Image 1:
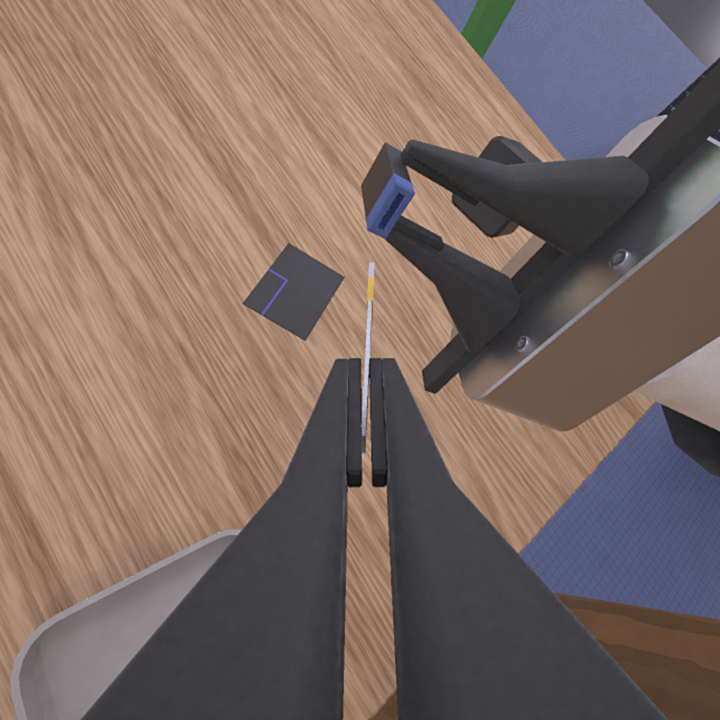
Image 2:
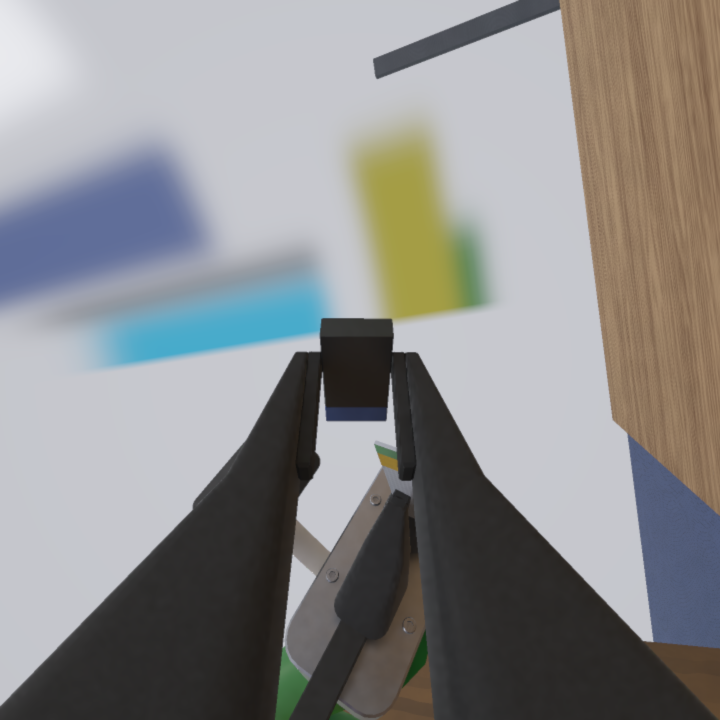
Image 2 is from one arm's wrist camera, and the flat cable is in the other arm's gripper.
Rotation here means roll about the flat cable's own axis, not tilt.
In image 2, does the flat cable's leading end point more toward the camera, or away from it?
toward
